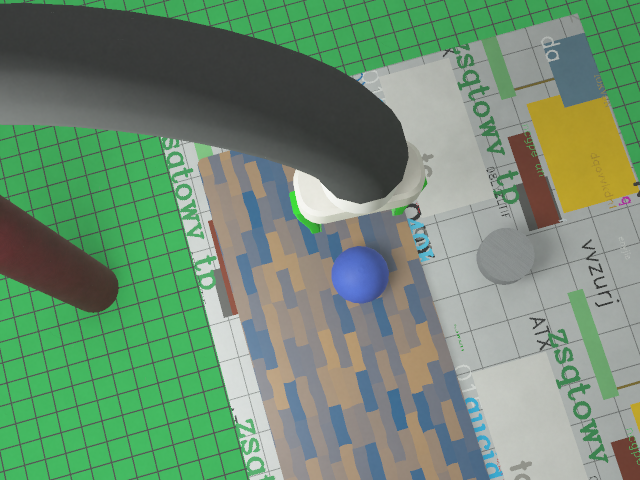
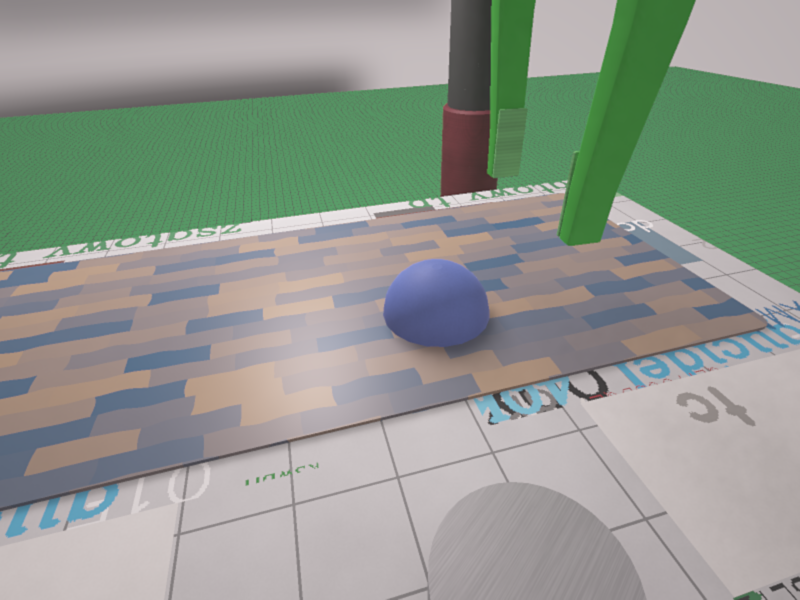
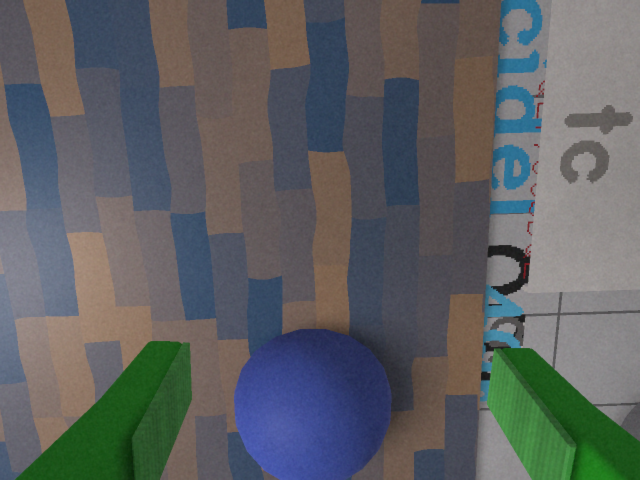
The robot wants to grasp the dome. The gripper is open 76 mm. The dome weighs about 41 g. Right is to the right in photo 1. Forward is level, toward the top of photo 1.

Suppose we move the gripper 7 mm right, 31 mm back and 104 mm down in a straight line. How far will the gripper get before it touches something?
About 71 mm
